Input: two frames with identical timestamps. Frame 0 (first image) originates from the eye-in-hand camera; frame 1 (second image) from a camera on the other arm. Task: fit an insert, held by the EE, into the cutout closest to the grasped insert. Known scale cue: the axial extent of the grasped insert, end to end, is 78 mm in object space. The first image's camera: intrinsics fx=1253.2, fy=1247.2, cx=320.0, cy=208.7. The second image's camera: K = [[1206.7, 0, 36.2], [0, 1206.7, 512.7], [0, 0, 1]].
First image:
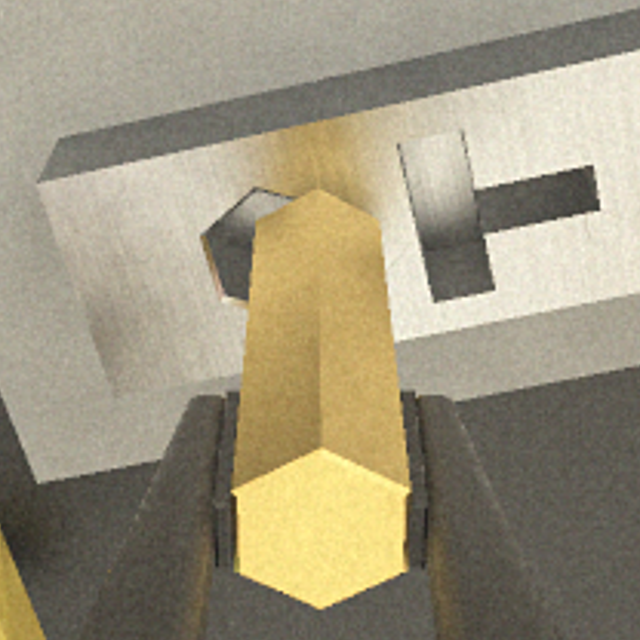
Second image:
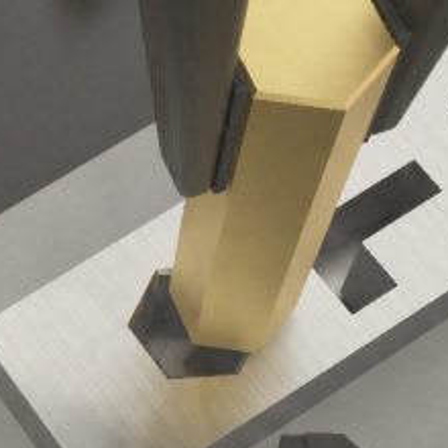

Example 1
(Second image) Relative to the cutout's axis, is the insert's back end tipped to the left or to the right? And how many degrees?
0 degrees

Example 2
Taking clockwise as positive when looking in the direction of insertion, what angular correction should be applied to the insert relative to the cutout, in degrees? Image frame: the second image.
-13°

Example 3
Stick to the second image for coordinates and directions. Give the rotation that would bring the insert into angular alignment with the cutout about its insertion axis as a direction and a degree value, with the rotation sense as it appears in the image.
anticlockwise 13 deg

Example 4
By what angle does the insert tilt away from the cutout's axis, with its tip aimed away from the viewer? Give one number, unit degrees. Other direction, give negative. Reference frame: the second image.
0

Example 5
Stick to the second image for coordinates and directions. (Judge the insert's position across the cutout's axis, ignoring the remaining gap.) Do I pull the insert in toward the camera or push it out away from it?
Pull it in toward the camera, 5.7 mm.

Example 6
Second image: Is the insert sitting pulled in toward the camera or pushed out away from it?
Pushed out away from the camera, 5.7 mm.
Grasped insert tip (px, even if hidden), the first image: (317, 250)
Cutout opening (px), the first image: (274, 255)
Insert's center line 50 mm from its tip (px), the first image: (319, 406)
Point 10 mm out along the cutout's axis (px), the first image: (272, 281)
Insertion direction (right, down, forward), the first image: [0.00, -0.42, 0.91]
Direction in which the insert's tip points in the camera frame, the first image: [-0.01, -0.42, 0.91]
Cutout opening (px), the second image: (197, 320)
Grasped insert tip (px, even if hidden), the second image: (231, 300)
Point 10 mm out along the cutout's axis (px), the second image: (202, 297)
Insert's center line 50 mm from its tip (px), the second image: (274, 154)
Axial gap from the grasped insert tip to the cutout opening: 0.5 mm
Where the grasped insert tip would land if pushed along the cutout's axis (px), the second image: (230, 301)
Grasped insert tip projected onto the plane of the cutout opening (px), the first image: (317, 248)
